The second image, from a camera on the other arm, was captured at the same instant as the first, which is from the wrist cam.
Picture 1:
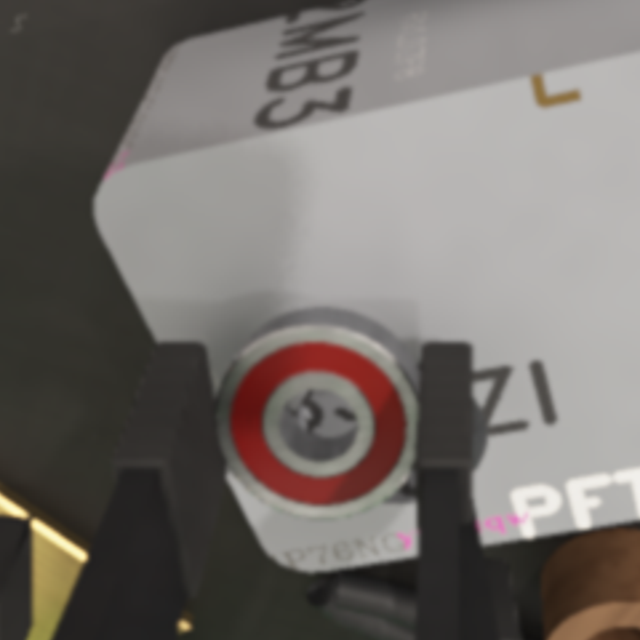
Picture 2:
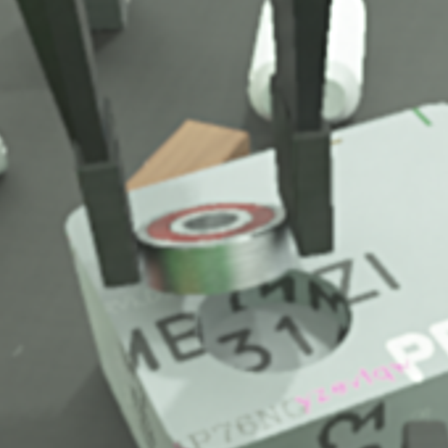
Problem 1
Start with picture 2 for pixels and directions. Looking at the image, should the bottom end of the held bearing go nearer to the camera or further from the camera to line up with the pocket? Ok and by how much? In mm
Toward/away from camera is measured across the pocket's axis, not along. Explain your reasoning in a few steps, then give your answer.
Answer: Picture 2: leading end at (217, 267), pocket at (273, 317)
Picture 1: leading end at (326, 402), pocket at (391, 435)
Let g be the gap along the axis, d the offset away from picture 2's camera, and s the offset to the right in picture 2
s ≈ -7.1 mm
In picture 2 it looks 7.7 mm out along the axis: 0.76 g + 0.65 d + 0.02 s = 7.7
In picture 1 it looks -3.0 mm out along the axis: 0.67 g - 0.74 d - 0.01 s = -3.0
Solving: g = 3.8 mm, d = 7.6 mm
Answer: nearer, 7.6 mm

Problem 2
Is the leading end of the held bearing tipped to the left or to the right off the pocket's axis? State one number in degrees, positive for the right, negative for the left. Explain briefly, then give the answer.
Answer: Leading end at (217, 267)
10 mm back along its center line: (207, 198)
If it were straight, that would be at (210, 208)
The difference has a component of 2.2 px to the left
At about 7.32 px/mm, that's 2.2 / 7.32 = 0.3 mm
Its rear end leans asin(0.3 / 10) = 2° that way, so its leading end points to the right
Answer: 2

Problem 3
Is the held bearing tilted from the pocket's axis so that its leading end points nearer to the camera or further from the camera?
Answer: nearer
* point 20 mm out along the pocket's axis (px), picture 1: (379, 567)
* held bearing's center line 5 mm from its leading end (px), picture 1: (320, 419)
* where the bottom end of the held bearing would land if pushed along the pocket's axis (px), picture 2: (220, 288)
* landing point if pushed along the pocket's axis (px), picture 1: (329, 380)
